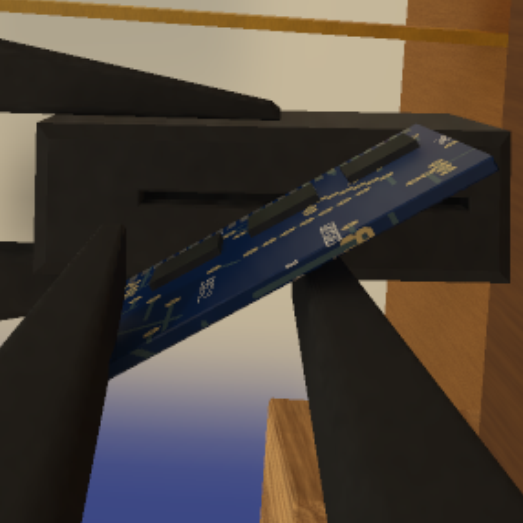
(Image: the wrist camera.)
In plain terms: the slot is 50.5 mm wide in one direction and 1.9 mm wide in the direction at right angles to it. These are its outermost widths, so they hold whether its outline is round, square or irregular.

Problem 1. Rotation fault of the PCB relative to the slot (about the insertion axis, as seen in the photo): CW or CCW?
CCW

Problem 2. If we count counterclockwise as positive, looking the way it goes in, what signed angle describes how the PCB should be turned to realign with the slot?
-30°

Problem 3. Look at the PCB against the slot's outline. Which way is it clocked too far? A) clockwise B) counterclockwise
B

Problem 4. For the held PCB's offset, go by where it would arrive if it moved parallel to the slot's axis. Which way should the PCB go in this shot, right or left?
It should go right.

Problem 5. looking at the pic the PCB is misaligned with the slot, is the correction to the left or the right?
to the right

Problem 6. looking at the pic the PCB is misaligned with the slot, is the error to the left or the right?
to the left

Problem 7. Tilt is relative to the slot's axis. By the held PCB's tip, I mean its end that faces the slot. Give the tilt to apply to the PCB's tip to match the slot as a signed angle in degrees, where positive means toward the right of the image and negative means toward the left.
-2°

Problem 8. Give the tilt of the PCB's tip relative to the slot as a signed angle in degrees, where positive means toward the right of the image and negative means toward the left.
+2°

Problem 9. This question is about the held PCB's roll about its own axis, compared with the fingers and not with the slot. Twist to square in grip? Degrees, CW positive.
+30°

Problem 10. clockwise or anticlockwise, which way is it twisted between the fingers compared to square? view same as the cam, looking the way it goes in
anticlockwise
